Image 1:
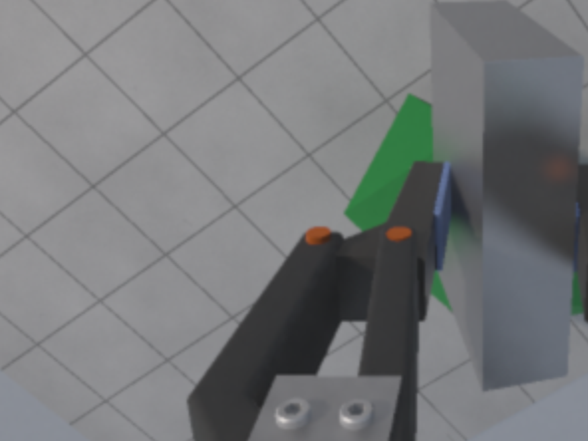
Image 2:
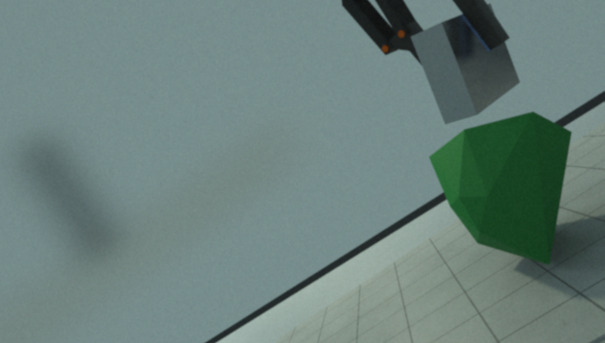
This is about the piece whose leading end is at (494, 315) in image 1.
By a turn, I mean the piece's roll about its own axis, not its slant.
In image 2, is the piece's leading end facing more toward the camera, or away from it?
toward
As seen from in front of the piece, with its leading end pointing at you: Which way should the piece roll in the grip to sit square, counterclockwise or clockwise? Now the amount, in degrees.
16 deg counterclockwise
